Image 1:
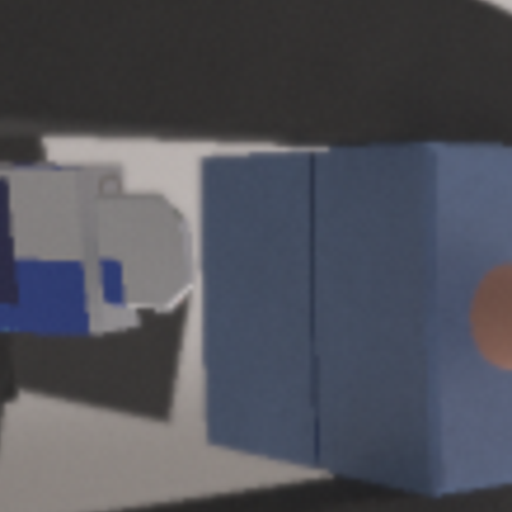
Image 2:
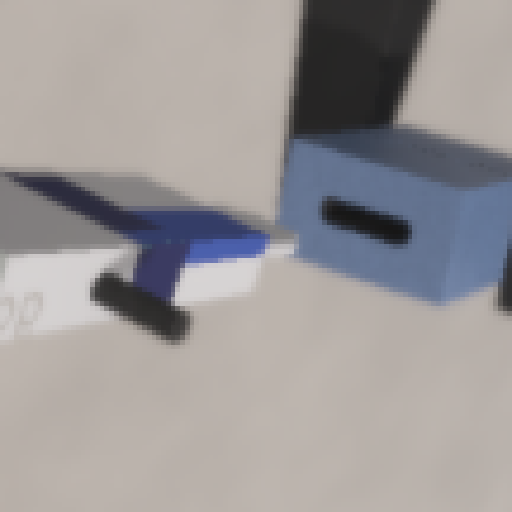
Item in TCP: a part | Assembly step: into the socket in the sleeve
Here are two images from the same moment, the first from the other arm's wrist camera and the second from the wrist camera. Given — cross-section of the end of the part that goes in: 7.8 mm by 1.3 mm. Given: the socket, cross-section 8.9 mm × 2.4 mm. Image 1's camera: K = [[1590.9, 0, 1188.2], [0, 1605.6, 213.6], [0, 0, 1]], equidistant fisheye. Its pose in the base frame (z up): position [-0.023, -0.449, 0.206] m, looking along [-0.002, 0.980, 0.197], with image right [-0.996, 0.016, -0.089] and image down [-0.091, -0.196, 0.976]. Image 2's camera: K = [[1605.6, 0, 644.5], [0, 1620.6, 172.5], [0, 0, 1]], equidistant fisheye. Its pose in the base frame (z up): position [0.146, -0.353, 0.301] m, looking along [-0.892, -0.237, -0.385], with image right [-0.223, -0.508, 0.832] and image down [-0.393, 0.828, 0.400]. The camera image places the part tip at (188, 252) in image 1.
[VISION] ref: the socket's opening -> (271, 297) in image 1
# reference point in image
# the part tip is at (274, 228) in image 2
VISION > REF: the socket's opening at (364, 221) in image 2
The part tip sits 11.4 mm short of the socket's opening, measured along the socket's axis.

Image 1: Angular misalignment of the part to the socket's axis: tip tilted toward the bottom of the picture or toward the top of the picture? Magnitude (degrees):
0°
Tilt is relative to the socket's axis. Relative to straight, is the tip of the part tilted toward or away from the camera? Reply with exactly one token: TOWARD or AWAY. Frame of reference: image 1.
AWAY
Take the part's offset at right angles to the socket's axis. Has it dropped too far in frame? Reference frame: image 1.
No
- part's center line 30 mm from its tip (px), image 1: (4, 245)
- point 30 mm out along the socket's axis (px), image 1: (83, 281)
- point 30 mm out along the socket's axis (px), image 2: (171, 268)
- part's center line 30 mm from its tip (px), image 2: (48, 241)
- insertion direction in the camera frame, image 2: [0.28, -0.08, 0.96]
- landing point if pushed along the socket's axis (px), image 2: (339, 213)
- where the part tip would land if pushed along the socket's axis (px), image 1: (270, 255)
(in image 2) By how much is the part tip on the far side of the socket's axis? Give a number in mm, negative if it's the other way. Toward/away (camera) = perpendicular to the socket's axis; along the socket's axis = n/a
2.2
